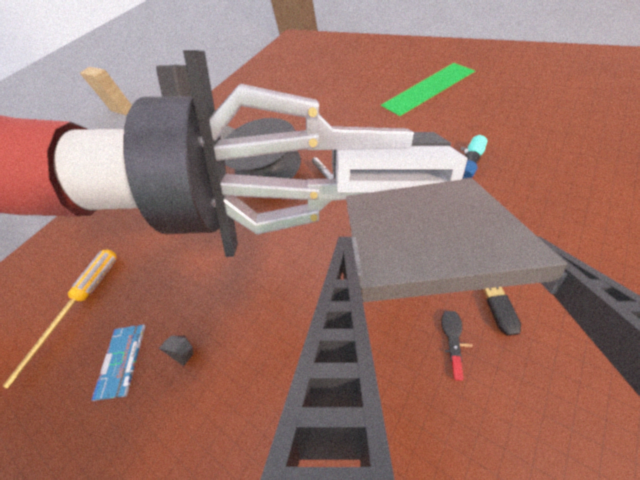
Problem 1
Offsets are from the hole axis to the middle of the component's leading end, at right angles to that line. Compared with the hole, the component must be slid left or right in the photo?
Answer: Right
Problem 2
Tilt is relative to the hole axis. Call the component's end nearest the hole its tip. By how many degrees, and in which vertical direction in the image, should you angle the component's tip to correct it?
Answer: 2° down
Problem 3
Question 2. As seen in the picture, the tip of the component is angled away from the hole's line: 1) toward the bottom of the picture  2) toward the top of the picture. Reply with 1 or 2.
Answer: 2
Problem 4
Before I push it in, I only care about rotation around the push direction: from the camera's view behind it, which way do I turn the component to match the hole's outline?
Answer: Clockwise
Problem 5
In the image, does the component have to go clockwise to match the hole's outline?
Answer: Yes.
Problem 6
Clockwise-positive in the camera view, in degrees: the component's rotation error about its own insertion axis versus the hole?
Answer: -9°
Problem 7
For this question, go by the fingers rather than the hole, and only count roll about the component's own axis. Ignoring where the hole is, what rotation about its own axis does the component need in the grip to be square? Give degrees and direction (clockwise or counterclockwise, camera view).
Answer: 9° clockwise
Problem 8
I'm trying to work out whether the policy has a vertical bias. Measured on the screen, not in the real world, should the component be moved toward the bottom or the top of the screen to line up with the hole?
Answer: Bottom
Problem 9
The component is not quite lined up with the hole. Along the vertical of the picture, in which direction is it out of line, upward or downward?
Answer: Upward
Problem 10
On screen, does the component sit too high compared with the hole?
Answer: Yes
